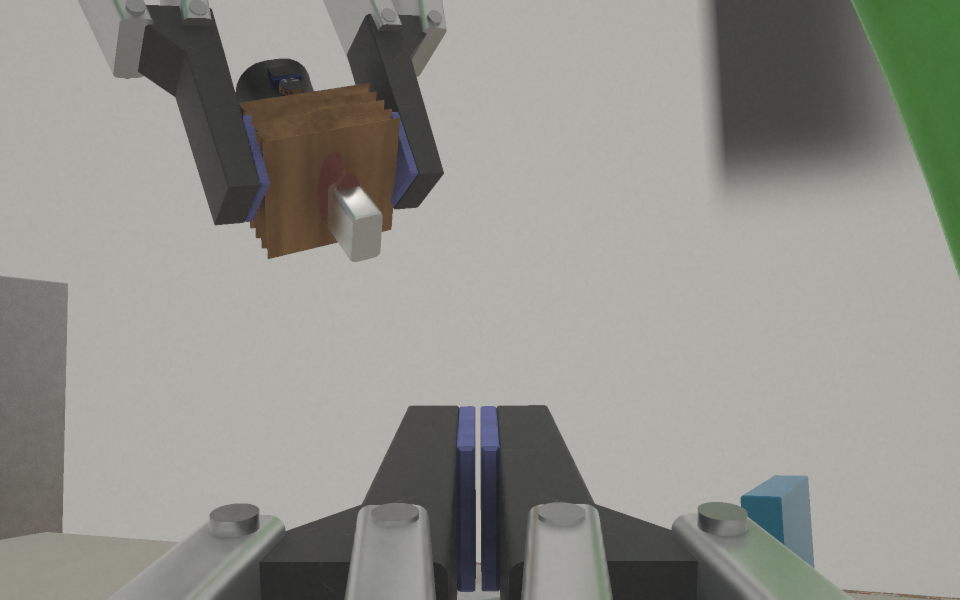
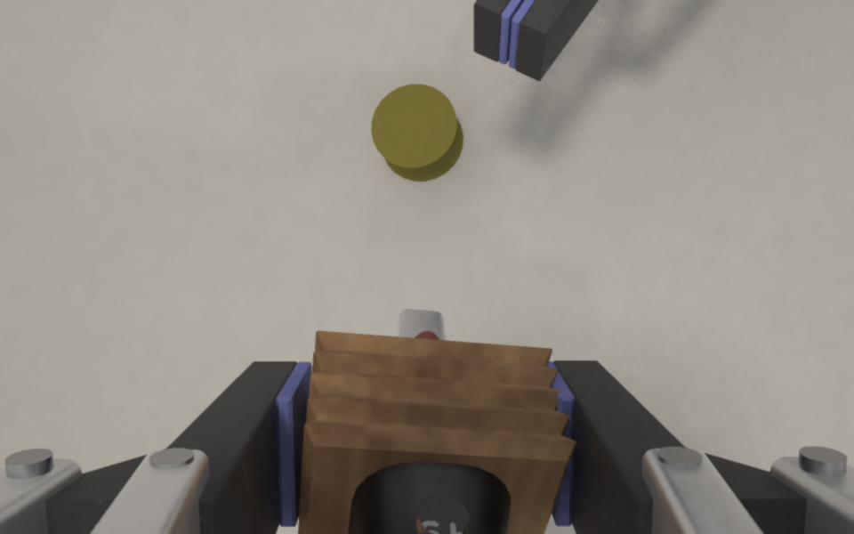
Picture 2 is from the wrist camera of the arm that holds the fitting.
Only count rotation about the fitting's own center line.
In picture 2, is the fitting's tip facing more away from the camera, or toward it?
away
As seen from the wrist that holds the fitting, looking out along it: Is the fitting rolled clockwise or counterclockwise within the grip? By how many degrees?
clockwise, 8°
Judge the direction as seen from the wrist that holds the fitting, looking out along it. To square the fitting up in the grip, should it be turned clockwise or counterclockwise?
counterclockwise
